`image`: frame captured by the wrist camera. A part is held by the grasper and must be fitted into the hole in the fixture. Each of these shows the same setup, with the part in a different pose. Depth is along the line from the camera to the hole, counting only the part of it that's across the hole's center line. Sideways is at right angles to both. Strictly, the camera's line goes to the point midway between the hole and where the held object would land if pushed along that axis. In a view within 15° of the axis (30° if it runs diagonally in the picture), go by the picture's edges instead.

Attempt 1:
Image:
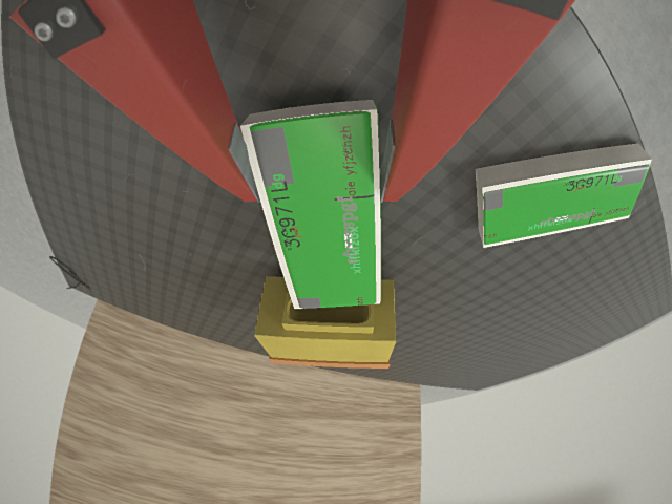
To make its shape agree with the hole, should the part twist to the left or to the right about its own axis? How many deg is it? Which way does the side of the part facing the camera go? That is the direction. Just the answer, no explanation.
4° left

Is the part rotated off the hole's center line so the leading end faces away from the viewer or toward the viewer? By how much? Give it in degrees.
11° toward

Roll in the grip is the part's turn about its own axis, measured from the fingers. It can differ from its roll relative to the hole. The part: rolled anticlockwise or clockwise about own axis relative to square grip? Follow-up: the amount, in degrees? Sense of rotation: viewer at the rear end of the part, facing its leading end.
2° anticlockwise

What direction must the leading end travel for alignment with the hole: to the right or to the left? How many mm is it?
7.1 mm left

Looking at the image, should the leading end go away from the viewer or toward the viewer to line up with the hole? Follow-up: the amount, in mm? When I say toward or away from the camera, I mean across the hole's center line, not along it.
0.9 mm away

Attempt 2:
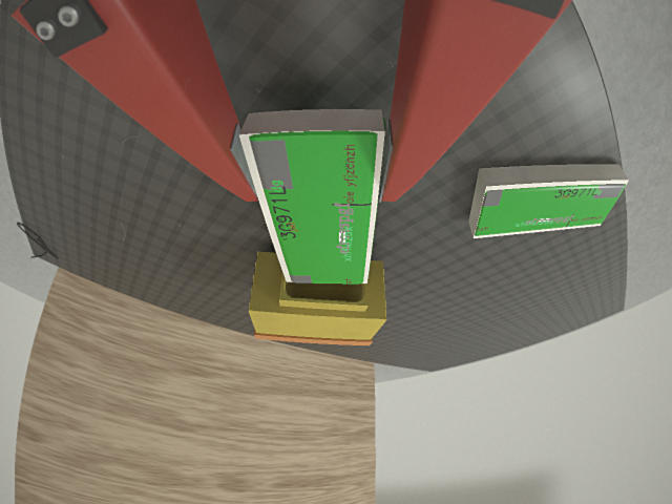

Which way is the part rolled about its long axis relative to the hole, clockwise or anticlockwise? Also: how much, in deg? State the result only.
1° clockwise

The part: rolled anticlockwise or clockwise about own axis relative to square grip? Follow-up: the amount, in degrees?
0°

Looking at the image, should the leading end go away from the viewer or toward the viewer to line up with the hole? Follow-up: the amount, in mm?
3.9 mm toward

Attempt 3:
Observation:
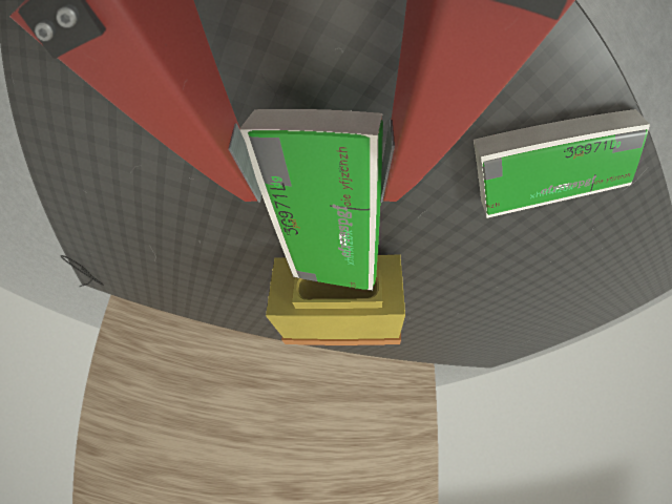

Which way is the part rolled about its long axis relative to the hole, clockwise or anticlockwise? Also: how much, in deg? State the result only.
11° clockwise

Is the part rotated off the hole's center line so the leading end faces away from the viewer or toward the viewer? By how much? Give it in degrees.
0°

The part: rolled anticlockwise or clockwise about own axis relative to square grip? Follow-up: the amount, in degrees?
11° clockwise

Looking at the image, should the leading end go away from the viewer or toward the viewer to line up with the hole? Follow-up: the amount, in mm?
3.3 mm toward

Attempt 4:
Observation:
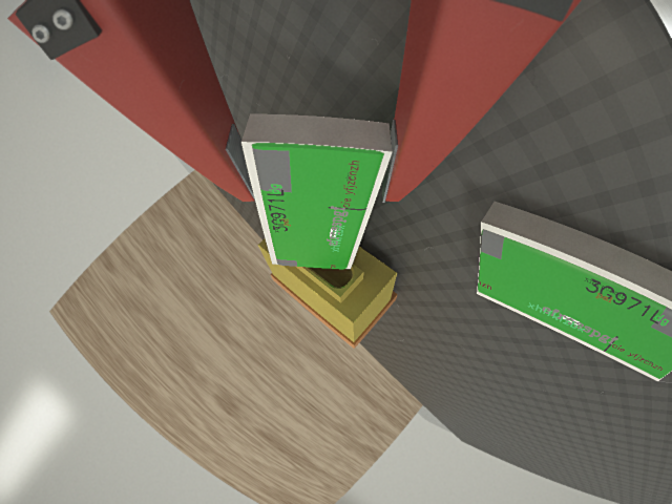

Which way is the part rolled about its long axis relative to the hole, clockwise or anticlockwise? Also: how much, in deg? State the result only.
40° anticlockwise

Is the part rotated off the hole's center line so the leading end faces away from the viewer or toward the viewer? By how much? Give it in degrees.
9° away

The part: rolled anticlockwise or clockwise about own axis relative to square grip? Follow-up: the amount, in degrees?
0°

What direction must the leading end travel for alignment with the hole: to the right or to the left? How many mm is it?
3.9 mm right

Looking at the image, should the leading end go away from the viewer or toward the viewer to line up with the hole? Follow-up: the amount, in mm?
1.6 mm away

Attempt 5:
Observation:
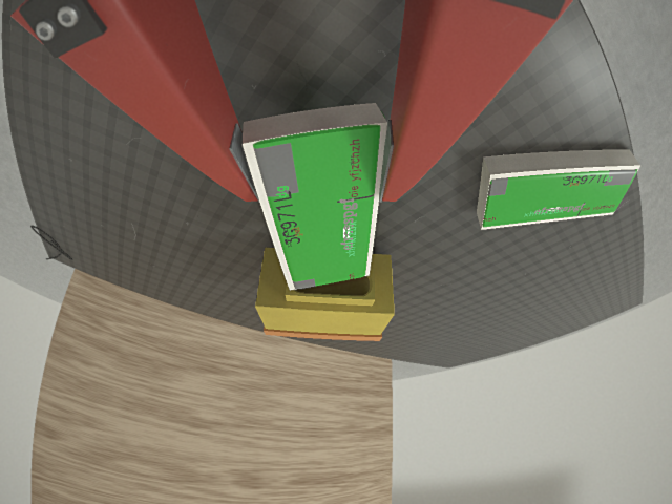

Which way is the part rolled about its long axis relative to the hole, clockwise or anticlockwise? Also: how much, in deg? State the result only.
13° anticlockwise

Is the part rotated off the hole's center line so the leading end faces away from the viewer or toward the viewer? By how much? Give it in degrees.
1° toward

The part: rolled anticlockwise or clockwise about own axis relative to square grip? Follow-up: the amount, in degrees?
13° anticlockwise

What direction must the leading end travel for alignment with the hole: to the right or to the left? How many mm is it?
2.4 mm right

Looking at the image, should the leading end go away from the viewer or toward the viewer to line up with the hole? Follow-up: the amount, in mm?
0.9 mm toward

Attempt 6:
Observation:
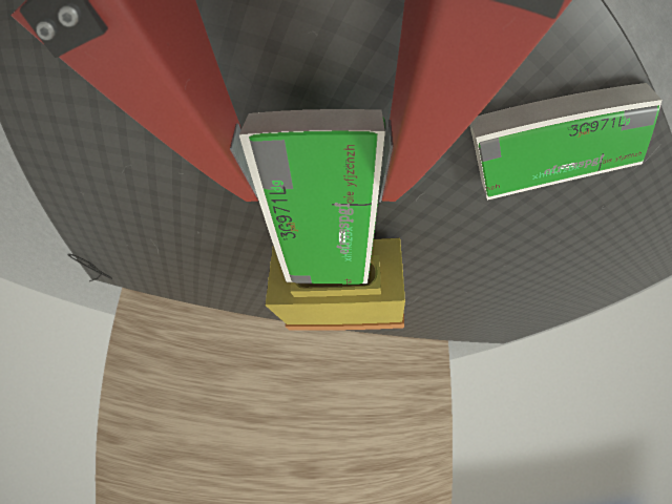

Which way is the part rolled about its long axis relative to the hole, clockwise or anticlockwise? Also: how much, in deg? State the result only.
0°

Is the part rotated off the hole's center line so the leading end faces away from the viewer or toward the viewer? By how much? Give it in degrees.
1° toward

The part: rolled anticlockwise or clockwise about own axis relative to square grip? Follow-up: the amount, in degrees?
0°

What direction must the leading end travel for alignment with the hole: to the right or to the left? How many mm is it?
4.2 mm right
